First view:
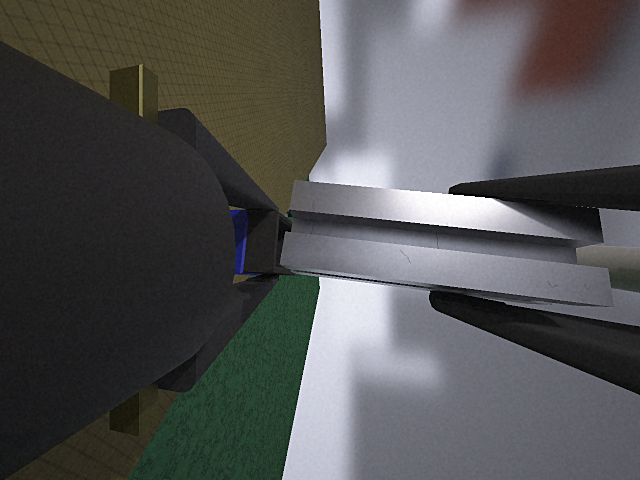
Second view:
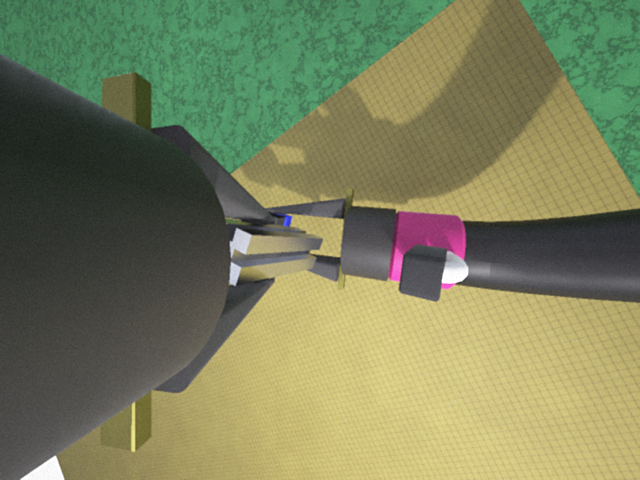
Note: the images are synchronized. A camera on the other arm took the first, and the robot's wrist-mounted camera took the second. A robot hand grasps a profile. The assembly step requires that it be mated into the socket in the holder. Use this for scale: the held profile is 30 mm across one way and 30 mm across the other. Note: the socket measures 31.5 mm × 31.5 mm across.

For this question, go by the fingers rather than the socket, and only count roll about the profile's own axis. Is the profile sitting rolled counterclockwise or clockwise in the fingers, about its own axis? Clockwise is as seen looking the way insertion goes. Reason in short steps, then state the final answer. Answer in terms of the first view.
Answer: Across its tip, its midline runs from [288, 269] to [300, 197]
Square in the fingers, that would run from [291, 268] to [297, 194]
So it's rolled about 23° clockwise
So: clockwise
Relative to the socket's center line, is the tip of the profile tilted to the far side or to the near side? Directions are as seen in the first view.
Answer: near side
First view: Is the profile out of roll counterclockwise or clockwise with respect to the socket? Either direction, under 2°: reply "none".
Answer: clockwise
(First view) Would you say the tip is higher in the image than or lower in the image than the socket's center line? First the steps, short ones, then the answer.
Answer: Tip at [294, 232], socket at [287, 246]
Gap along the axis ≈ 30.8 mm
Pushed straight in, it lands at [227, 233]
Its miss has a component of 12.3 px toward the top of the picture
Scale that way ≈ 1.74 px/mm
Offset = 12.3 / 1.74 = 7.1 mm
So: higher
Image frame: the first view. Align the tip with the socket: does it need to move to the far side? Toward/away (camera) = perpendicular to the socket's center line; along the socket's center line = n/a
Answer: yes
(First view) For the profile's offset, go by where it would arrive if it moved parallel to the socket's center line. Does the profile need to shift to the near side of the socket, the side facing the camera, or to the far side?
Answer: far
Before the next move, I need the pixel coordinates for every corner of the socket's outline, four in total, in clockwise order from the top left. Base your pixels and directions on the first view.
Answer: [280, 218], [296, 230], [293, 269], [276, 266]
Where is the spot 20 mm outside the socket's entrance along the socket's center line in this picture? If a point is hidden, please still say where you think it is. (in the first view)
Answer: [314, 246]
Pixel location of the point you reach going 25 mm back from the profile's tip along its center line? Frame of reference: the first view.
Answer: [357, 239]
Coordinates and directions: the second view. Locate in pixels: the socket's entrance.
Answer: [258, 230]
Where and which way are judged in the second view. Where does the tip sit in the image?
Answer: [304, 247]
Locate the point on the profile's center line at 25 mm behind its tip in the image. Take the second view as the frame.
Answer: [291, 248]
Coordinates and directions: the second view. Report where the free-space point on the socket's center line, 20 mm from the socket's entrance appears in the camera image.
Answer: [248, 231]
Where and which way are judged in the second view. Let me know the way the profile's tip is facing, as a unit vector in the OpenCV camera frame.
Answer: [0.41, 0.01, 0.91]
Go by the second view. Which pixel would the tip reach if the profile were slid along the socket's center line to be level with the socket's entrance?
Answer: [314, 243]
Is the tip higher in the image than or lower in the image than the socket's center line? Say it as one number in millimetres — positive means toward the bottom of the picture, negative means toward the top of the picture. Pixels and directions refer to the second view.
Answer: +29.9
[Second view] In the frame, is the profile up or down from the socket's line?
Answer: It's down from the line in the frame.
